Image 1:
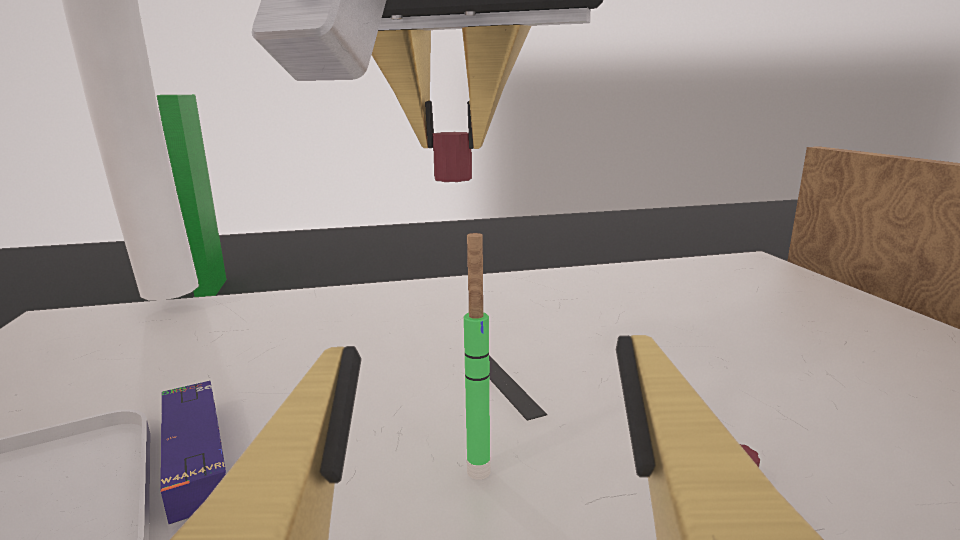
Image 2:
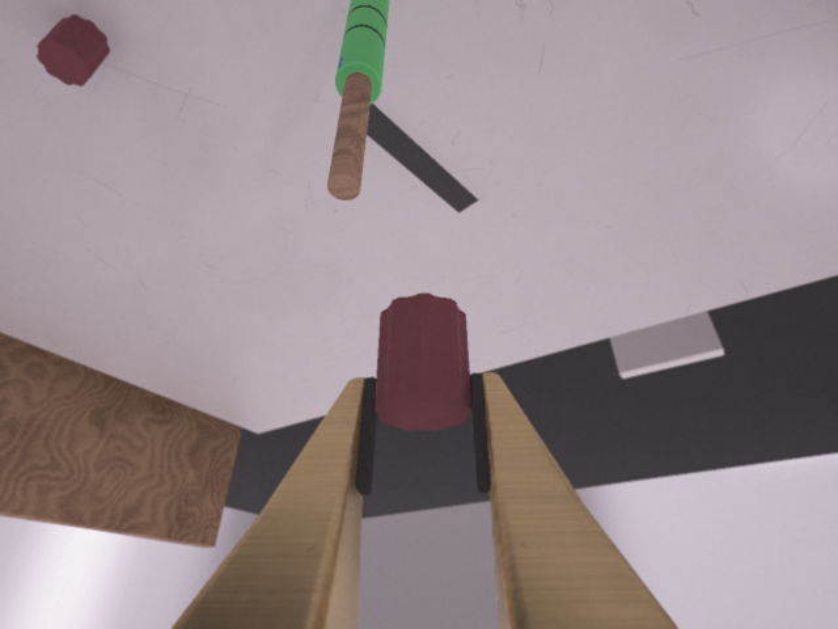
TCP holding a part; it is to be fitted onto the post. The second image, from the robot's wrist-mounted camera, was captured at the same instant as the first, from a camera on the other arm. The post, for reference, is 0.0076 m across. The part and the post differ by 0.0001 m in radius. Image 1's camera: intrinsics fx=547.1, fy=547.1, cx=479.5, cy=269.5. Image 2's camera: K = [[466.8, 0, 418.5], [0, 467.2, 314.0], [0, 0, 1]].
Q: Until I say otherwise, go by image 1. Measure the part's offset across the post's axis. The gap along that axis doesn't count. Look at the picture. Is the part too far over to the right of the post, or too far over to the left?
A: left

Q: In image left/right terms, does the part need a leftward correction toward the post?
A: No

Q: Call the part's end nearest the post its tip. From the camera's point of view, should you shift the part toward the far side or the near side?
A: The near side

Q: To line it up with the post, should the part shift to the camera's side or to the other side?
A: the camera's side

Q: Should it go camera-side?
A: Yes.
